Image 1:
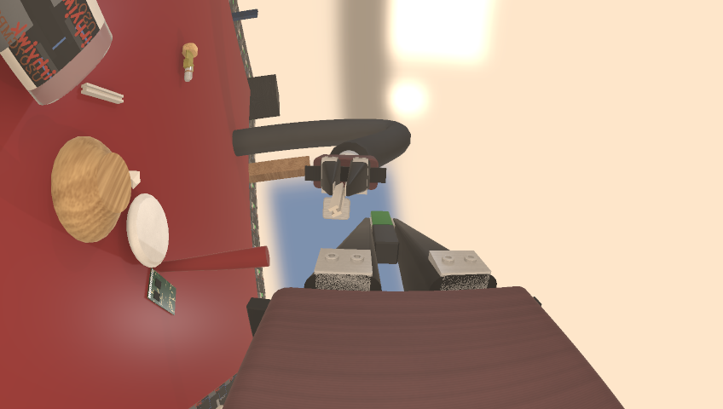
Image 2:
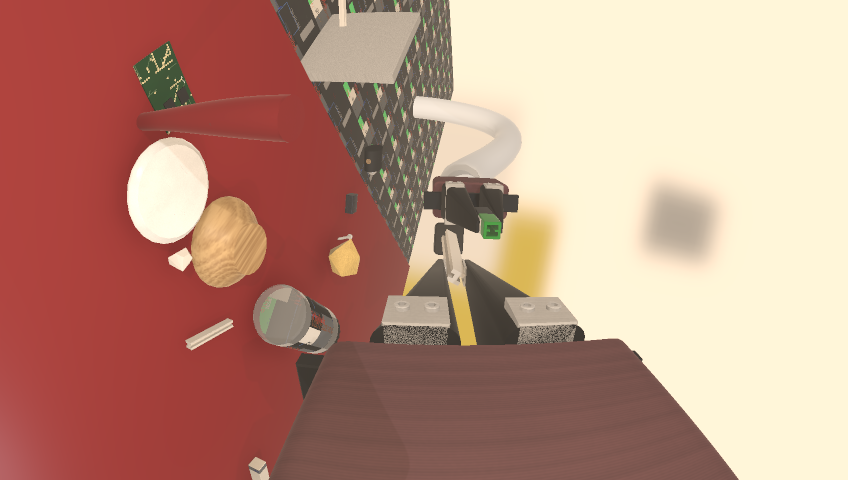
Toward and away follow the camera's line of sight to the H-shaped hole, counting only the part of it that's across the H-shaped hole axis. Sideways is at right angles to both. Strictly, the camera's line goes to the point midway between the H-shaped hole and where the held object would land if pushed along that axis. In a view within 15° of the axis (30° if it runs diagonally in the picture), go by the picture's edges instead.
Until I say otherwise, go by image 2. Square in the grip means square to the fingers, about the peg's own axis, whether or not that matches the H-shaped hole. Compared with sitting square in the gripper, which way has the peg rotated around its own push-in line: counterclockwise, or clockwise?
It has rotated clockwise, by 28 degrees.

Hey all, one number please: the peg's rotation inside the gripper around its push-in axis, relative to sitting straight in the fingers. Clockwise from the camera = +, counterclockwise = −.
28°

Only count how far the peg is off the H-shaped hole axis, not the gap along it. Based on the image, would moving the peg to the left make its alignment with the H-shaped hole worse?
Yes

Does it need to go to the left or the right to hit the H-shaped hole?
right

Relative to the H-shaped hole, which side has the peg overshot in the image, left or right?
Left

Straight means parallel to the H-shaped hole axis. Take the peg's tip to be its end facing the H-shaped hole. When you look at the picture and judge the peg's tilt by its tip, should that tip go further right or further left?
The tip should go further left.

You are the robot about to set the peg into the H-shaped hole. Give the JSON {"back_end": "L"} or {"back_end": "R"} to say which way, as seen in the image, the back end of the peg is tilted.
{"back_end": "L"}

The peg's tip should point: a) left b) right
a

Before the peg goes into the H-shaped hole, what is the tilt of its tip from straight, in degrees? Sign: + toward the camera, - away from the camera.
+4°

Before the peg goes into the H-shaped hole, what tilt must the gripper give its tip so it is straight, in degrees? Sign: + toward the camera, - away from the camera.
-4°

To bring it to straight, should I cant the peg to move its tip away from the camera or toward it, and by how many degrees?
Tip away from the camera, 4°

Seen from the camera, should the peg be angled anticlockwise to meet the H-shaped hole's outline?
Yes

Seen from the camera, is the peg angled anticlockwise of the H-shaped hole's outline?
No
